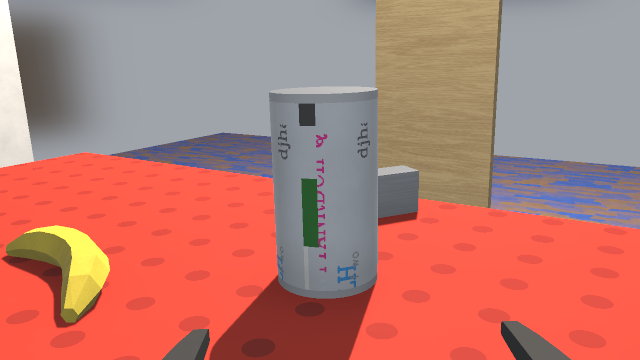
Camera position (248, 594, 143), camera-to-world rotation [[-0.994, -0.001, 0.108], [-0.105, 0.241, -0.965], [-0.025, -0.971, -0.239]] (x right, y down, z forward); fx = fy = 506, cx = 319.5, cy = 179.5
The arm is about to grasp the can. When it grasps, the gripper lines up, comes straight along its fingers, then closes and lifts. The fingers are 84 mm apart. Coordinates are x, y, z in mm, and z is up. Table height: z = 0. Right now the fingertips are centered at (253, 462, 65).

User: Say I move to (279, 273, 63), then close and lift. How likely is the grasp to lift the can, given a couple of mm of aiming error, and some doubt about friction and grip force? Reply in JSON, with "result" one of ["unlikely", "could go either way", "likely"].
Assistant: {"result": "likely"}
